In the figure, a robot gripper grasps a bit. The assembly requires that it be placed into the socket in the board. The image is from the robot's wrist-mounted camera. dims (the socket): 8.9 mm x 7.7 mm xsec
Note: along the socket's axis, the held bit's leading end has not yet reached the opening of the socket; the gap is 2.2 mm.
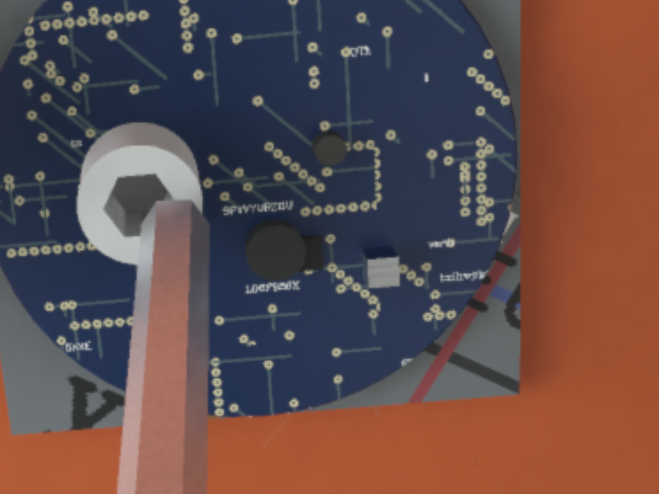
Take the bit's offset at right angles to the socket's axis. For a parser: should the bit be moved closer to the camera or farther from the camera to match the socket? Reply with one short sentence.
It should be moved closer to the camera.
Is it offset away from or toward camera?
Away
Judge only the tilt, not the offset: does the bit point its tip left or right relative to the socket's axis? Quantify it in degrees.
5 deg right
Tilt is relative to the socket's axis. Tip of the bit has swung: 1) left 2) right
2
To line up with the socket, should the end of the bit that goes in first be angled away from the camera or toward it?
away
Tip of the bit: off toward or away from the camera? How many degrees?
Toward, 18°
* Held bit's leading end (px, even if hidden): x=175, y=221
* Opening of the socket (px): x=139, y=205
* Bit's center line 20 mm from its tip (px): x=169, y=339
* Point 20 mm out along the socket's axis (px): x=140, y=269
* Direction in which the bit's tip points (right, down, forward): [0.09, -0.57, 0.82]
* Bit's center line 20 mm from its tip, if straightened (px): x=182, y=289
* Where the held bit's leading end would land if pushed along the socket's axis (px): x=174, y=215
